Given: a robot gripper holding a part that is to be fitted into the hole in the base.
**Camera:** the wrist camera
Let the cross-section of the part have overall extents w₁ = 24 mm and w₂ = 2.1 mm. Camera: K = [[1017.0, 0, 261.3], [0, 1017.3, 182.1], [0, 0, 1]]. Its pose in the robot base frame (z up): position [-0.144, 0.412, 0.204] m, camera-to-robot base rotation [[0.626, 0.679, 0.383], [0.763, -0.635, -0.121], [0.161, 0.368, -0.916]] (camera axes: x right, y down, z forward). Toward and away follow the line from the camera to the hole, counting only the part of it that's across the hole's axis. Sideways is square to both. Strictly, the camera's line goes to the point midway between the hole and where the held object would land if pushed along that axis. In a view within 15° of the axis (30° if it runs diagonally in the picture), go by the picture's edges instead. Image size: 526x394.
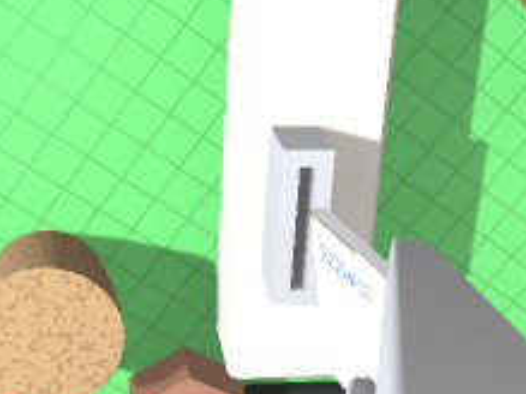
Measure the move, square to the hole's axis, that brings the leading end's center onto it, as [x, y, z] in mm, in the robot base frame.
[12.6, -2.6, 0.0]
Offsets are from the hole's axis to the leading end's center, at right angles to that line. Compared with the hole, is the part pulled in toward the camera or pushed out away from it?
Pulled in
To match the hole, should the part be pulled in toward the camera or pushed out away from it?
Pushed out
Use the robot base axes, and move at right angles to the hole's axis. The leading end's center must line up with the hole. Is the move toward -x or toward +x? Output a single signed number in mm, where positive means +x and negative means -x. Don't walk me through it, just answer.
13
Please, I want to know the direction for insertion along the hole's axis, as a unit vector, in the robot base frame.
[0.00, 0.00, -1.00]
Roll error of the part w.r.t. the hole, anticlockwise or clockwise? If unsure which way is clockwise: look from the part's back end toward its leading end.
Anticlockwise
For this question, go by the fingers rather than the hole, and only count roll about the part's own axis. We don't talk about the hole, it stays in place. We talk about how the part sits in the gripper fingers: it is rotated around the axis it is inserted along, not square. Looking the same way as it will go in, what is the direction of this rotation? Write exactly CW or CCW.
CCW
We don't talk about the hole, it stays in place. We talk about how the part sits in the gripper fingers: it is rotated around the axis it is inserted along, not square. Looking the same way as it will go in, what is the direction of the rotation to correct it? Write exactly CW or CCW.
CW
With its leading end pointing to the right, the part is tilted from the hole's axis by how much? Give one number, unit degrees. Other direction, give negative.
-9
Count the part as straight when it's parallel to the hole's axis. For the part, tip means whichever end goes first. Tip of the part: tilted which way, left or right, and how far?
9° to the left
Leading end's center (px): (324, 287)
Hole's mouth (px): (302, 230)
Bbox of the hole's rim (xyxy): [290, 167, 316, 290]
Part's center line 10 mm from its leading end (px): (351, 316)
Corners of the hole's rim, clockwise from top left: (299, 167), (316, 167), (305, 289), (290, 290)
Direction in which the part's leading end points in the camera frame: [-0.31, -0.29, 0.91]
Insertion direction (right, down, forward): [-0.16, -0.37, 0.92]
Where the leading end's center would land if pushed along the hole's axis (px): (271, 174)
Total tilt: 9°
